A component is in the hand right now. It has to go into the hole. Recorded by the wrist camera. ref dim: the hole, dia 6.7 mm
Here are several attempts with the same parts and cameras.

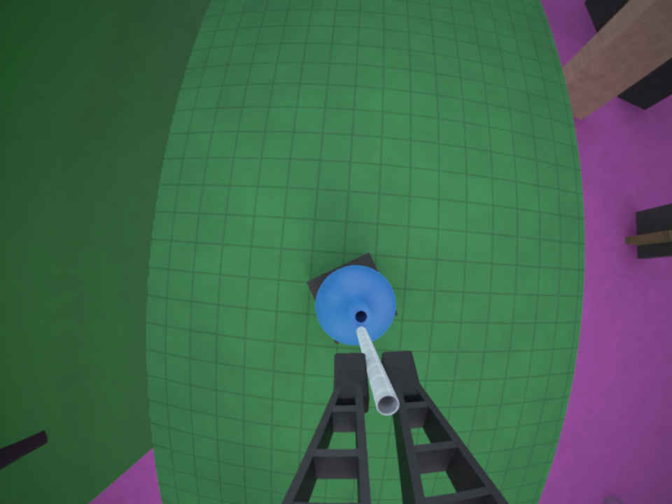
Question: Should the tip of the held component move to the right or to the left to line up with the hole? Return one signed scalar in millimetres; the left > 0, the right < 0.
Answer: 0
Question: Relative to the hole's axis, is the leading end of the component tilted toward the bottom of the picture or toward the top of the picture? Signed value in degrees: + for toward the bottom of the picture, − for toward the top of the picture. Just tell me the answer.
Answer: 0.0
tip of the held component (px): [361, 331]
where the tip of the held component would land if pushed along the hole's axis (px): [361, 331]

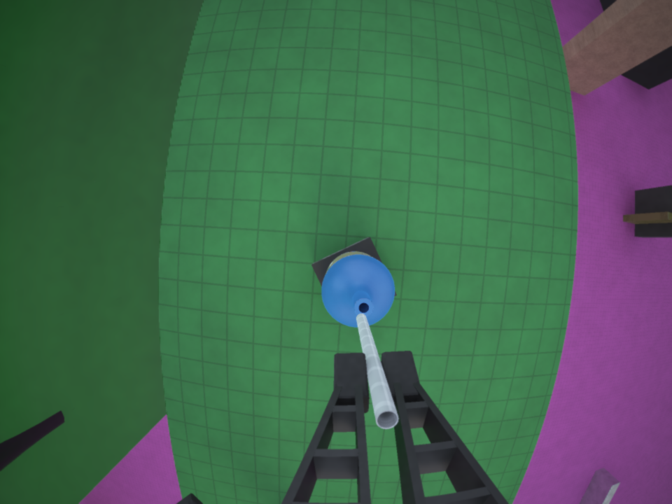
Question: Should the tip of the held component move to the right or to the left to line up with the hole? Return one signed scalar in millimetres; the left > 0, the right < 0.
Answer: -3
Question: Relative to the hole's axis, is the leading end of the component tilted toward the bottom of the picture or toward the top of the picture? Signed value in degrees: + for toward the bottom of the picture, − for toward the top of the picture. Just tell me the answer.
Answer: 0.0
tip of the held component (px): [361, 318]
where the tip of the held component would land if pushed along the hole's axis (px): [358, 308]

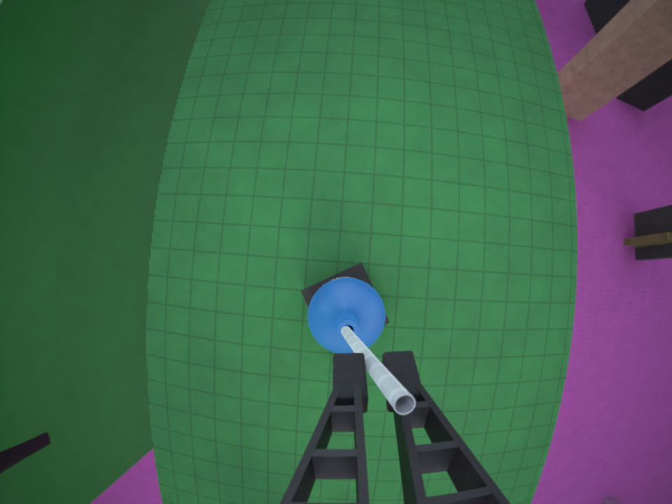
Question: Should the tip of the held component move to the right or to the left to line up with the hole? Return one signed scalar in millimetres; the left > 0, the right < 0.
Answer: -2
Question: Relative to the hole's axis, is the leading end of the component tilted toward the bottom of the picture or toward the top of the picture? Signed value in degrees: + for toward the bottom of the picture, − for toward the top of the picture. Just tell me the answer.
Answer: -0.2
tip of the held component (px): [345, 331]
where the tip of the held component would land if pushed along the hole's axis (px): [345, 327]

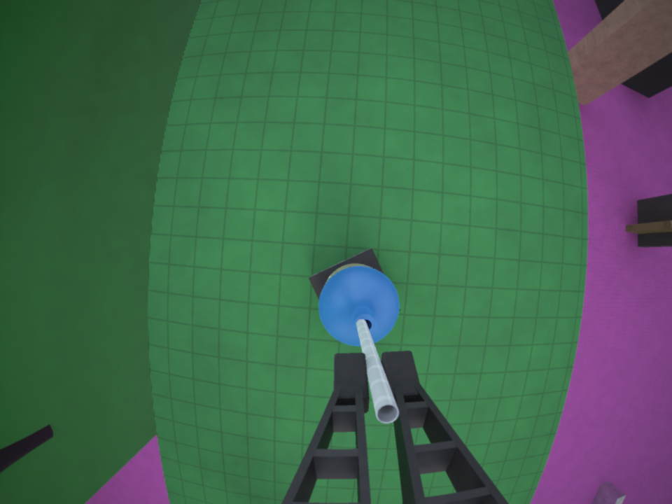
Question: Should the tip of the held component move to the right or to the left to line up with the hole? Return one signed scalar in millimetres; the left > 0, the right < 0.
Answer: -2
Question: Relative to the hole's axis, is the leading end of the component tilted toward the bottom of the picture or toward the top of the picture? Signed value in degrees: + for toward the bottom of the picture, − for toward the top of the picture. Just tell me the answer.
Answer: 0.0
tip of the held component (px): [361, 323]
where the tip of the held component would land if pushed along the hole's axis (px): [361, 323]

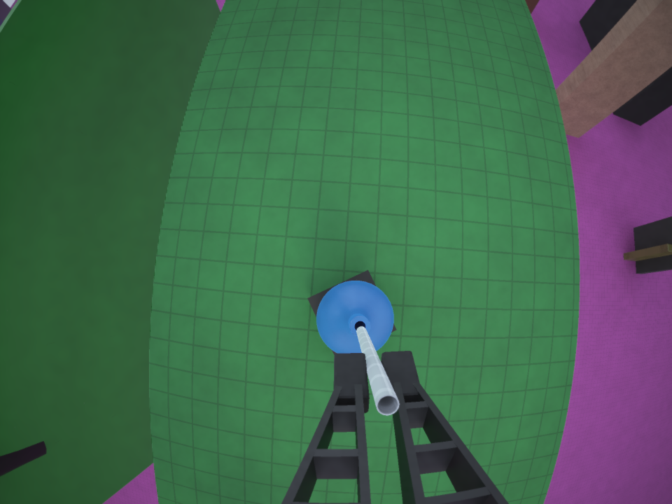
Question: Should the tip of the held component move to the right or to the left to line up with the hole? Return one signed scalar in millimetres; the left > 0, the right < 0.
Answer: 0
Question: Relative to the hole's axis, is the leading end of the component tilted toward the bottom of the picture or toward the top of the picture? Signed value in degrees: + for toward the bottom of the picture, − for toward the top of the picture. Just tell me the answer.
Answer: -4.0
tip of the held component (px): [361, 331]
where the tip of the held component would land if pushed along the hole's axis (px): [360, 329]

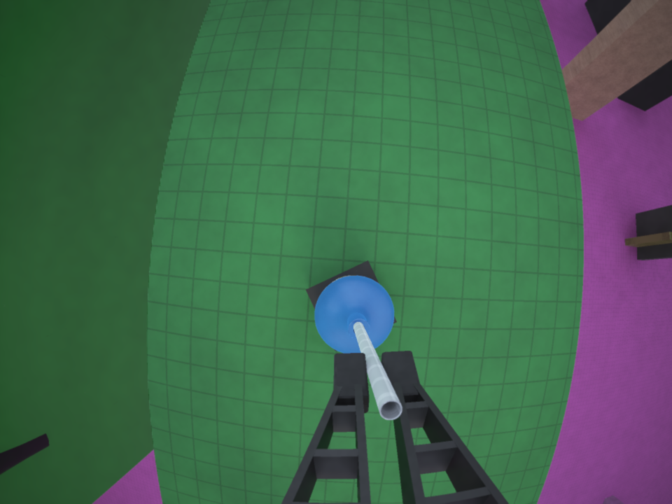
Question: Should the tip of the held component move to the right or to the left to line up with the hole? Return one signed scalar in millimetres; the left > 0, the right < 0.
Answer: -1
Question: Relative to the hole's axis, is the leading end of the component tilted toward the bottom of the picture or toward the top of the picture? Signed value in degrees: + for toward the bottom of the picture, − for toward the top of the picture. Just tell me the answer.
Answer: -2.2
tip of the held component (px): [358, 326]
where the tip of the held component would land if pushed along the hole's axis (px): [358, 326]

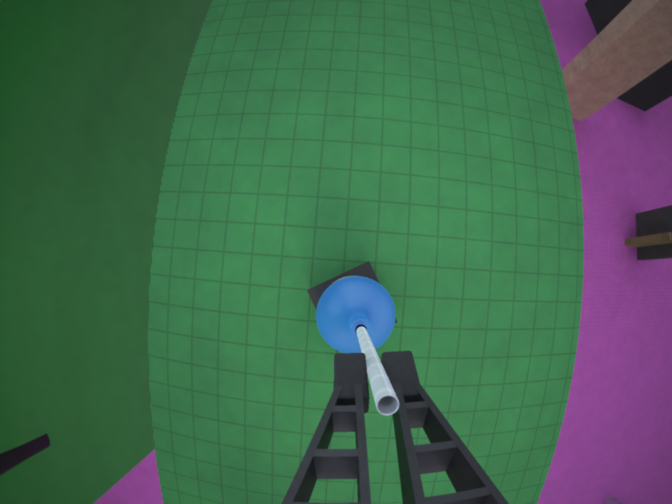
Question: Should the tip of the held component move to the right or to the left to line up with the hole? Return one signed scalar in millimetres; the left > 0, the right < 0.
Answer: 0
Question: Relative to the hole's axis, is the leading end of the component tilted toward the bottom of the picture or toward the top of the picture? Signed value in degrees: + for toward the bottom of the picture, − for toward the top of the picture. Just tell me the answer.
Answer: 0.0
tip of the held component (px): [361, 331]
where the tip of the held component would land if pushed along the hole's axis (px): [360, 330]

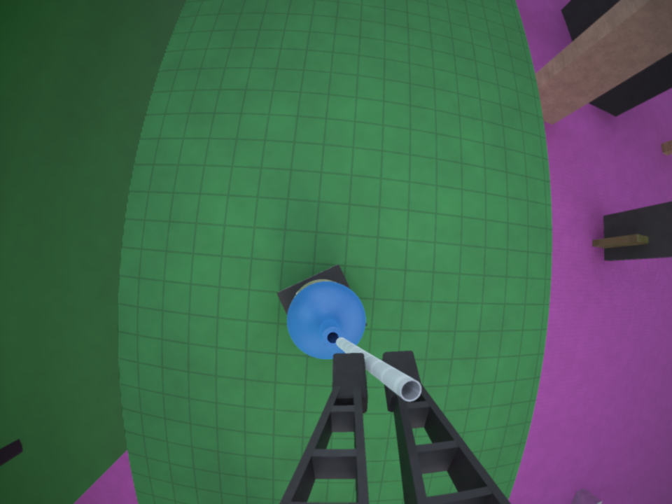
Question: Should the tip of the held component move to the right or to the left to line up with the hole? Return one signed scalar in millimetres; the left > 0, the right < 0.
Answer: +4
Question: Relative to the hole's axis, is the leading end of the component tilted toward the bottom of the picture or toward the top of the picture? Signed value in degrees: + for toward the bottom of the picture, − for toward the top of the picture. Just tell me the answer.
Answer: +5.5
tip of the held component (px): [341, 342]
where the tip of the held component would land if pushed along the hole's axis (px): [339, 339]
